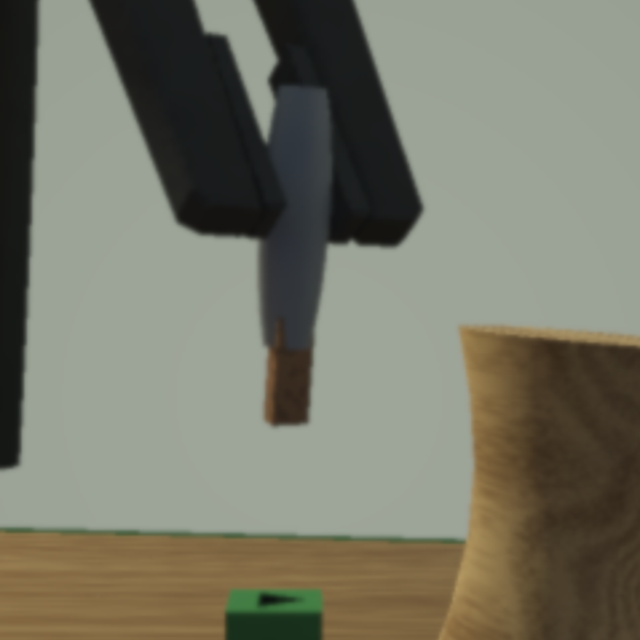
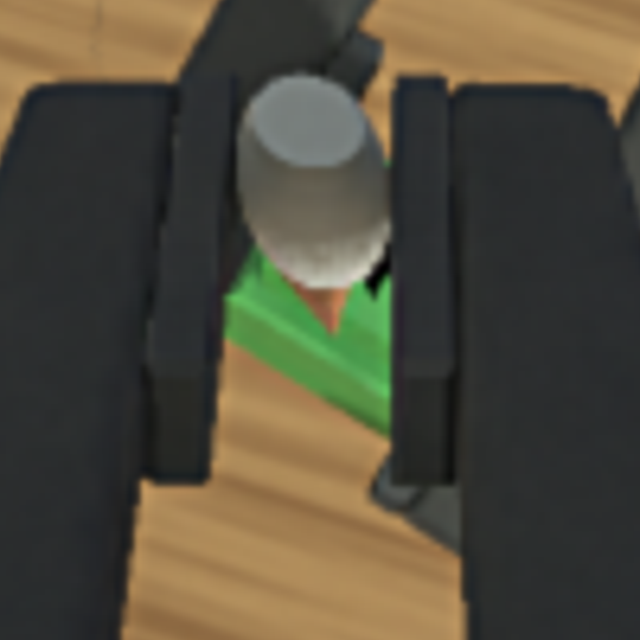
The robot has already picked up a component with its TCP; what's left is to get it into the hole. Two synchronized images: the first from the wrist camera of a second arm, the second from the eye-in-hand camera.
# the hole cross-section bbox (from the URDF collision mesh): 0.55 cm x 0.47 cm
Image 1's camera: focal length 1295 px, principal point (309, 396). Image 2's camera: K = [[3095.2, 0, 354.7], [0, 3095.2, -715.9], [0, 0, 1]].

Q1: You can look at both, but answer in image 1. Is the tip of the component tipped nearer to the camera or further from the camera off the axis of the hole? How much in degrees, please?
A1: further, 1 degree

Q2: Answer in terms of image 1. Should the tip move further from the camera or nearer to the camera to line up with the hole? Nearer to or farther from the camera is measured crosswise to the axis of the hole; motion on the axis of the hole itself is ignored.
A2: nearer

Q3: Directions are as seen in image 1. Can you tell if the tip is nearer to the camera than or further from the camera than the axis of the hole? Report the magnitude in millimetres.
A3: further, 5.4 mm

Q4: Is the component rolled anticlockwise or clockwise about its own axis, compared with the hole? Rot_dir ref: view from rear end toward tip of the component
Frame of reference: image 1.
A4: anticlockwise

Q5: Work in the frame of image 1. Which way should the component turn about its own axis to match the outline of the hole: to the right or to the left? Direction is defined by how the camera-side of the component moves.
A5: left

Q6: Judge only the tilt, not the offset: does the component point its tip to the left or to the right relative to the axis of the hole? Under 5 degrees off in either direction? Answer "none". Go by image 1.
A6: none

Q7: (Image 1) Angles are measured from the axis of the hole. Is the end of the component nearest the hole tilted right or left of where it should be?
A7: left

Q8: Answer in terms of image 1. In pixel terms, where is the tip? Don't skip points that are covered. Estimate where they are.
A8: (281, 423)

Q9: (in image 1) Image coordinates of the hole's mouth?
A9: (275, 599)

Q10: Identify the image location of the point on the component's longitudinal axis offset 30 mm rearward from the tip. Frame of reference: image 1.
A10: (301, 112)

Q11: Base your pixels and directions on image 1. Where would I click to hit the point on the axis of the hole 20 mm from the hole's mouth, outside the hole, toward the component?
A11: (274, 390)

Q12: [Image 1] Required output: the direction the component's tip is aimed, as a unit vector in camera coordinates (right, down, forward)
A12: [-0.07, 0.99, 0.12]

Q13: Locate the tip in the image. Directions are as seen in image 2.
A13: (323, 281)

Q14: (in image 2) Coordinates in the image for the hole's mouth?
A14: (374, 240)

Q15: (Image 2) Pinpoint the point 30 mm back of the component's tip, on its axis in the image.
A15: (309, 134)

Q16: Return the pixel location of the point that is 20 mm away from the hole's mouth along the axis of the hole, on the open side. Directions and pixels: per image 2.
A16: (392, 174)

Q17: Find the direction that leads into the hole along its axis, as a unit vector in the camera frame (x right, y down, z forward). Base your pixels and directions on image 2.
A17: [-0.04, 0.44, 0.90]

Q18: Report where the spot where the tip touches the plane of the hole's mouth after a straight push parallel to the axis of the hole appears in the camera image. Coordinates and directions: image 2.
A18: (314, 325)

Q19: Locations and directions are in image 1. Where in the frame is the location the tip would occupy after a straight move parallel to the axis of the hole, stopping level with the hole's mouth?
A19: (281, 585)

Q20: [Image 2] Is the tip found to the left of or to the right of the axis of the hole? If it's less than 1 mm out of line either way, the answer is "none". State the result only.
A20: left

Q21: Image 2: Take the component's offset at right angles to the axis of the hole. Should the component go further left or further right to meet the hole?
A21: right
